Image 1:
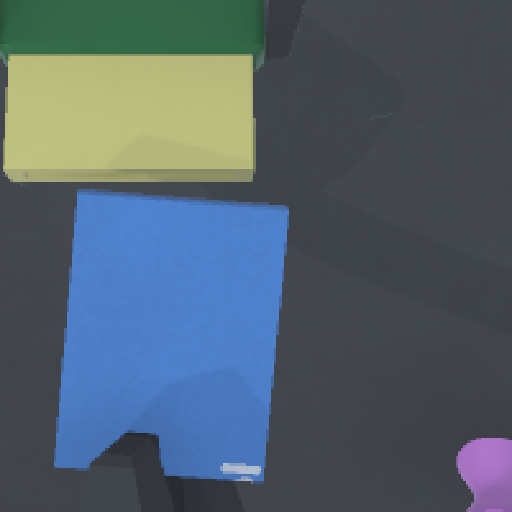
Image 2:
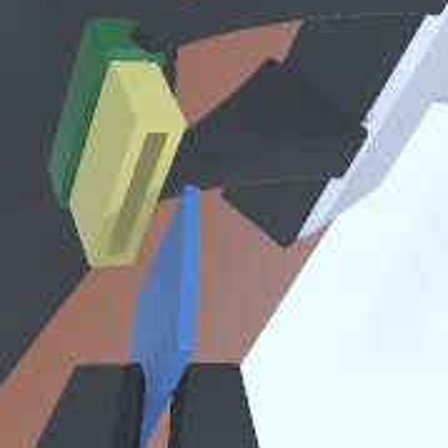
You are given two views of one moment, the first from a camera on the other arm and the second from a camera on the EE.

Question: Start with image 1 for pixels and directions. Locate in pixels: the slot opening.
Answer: [130, 175]
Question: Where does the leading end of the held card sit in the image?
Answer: [183, 198]
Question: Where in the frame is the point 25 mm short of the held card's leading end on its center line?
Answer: [164, 412]
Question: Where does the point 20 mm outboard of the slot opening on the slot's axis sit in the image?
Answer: [127, 348]
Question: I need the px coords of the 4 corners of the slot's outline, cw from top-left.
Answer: [23, 172], [236, 172], [235, 177], [26, 177]
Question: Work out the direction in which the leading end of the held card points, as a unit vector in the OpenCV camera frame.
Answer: [0.09, -0.99, -0.07]
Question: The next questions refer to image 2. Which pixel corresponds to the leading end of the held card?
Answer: [166, 246]
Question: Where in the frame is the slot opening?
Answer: [134, 198]
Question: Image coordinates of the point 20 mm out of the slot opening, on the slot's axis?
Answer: [176, 305]
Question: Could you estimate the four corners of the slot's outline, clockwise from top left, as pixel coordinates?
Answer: [147, 132], [168, 133], [123, 255], [104, 257]
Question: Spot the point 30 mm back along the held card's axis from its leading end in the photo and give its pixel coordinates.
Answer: [155, 398]
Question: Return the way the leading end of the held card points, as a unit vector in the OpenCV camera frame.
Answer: [-0.03, -0.77, 0.64]
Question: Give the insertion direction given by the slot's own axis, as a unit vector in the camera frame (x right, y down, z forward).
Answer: [-0.36, -0.84, 0.41]
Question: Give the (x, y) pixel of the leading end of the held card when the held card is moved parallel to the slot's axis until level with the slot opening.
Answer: [158, 227]
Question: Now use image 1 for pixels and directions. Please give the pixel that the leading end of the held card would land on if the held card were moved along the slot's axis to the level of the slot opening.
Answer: [183, 164]
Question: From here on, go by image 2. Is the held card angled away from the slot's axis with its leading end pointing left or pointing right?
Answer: right
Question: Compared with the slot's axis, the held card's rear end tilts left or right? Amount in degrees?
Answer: left, 17°
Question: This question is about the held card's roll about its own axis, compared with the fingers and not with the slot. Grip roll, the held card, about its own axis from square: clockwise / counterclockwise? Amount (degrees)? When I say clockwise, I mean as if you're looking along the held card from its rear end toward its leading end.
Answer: clockwise, 24°
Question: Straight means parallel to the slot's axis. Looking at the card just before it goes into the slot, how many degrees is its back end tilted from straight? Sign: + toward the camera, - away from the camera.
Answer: +17°
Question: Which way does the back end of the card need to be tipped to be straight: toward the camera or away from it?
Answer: The back end needs to be tipped away from the camera.
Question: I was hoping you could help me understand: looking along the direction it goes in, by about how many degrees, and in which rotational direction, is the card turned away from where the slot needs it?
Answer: 3° clockwise
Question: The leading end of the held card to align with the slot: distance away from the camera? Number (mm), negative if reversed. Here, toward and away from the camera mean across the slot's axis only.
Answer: -8
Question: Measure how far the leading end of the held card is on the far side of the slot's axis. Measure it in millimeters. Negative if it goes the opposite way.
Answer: 8
